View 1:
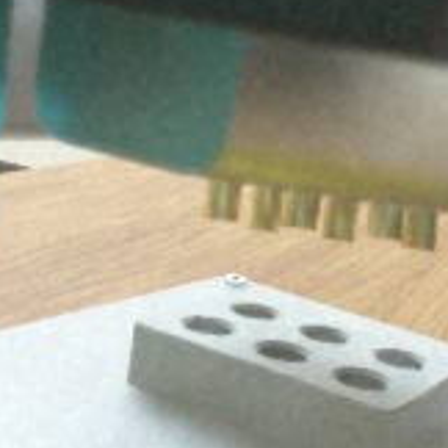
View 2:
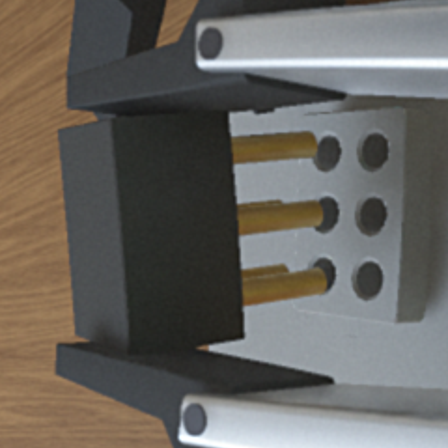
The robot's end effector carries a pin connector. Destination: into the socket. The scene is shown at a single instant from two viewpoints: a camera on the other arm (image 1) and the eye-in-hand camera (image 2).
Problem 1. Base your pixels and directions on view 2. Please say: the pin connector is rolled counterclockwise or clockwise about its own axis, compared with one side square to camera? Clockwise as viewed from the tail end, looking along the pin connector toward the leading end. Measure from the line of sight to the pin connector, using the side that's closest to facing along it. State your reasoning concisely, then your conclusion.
Across its leading end, its midline runs from (290,136) to (301,287)
Square to the camera, that would run from (287,137) to (304,287)
So it's rolled about 5° clockwise
Answer: clockwise

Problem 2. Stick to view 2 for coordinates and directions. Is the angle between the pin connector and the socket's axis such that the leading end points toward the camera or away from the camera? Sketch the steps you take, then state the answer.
If it were straight, the pin connector would be seen about 43° from end-on
It's seen about 57° from end-on
Its tail end leans 57 - 43 = 14° away from the camera, so its leading end points toward the camera
Answer: toward

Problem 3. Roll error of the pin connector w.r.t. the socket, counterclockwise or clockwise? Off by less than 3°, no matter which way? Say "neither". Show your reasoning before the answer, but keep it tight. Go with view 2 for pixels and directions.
Across its leading end, its midline runs from (290,136) to (301,287)
Matched to the socket, that would run from (291,136) to (300,287)
So it's rolled about 1° counterclockwise
Answer: neither

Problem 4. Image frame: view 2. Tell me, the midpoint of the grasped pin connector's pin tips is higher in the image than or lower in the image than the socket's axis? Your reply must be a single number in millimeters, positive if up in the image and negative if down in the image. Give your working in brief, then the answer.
Leading end at (296,212), socket at (347,213)
Gap along the axis ≈ 15.2 mm
Pushed straight in, it lands at (349,216)
Its miss has a component of 2.4 px down in the image
Scale that way ≈ 5.25 px/mm
Offset = 2.4 / 5.25 = 0.5 mm
Answer: -0.5

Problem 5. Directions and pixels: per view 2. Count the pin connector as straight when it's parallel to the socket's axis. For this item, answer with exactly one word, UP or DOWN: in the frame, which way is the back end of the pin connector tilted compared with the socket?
DOWN
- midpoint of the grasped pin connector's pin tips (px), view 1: (318,235)
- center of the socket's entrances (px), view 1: (305,342)
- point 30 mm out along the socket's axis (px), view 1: (342,126)
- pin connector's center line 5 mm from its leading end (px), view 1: (324,198)
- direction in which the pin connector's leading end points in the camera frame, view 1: [-0.15, 0.99, -0.04]
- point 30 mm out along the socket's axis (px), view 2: (237,205)
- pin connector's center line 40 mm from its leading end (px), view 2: (95,235)
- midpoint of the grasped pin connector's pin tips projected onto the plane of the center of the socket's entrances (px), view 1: (300,341)
